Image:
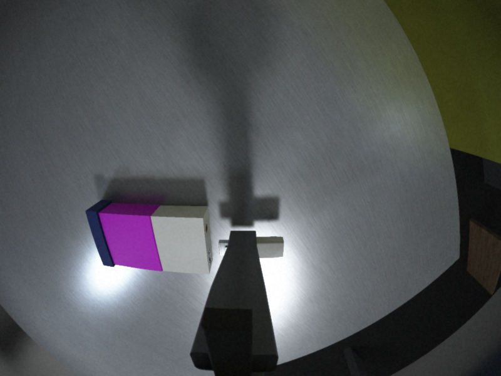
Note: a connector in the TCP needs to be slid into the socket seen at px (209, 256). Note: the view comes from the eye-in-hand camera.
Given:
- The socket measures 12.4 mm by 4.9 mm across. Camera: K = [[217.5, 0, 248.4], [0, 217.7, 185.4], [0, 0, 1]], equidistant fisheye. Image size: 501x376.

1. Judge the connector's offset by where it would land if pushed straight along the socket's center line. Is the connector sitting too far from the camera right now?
No

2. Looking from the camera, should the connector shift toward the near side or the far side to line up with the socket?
Far side

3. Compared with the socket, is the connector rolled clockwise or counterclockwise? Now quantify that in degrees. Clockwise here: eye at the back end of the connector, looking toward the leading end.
Can't tell exactly from this view: somewhere between 14° clockwise and 16° counterclockwise. I'd look again from closer, or from another side.
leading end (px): (219, 247)
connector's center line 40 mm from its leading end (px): (272, 247)
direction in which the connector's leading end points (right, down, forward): [-1.00, 0.02, 0.01]

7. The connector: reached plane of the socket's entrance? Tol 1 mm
no
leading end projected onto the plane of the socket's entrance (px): (206, 247)
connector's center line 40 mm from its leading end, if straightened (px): (272, 247)
